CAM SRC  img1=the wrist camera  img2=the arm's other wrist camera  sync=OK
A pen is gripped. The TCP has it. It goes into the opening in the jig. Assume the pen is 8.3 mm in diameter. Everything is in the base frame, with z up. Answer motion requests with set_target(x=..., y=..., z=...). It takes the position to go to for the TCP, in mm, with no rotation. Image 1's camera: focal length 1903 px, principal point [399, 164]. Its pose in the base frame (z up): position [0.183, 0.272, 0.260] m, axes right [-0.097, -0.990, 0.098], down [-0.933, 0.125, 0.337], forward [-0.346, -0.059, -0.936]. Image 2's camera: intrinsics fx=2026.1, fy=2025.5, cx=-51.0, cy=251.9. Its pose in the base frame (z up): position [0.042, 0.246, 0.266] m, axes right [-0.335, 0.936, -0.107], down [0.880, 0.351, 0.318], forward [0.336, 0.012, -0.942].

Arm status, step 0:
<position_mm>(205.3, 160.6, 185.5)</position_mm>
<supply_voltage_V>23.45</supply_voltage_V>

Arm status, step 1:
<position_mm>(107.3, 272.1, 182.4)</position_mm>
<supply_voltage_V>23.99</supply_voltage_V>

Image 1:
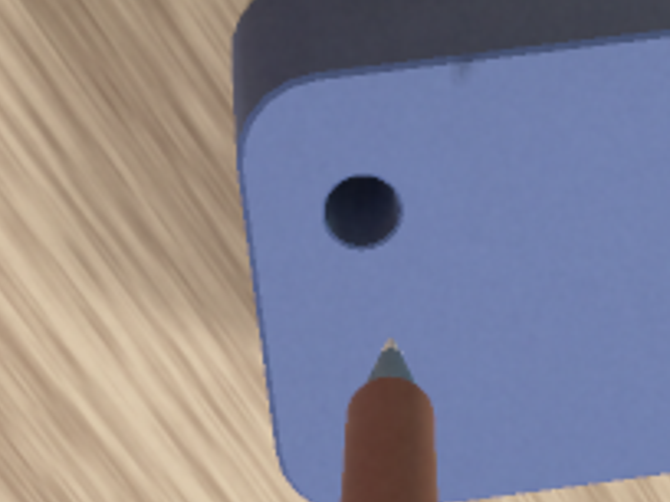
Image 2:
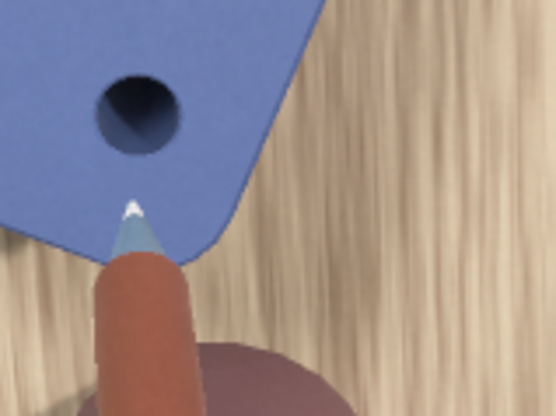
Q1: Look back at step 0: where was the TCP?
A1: (205.3, 160.6, 185.5)
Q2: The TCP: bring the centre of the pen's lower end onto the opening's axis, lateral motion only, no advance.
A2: set_target(x=108.1, y=272.1, z=182.4)
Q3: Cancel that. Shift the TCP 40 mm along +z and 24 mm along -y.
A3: set_target(x=107.3, y=248.1, z=222.4)
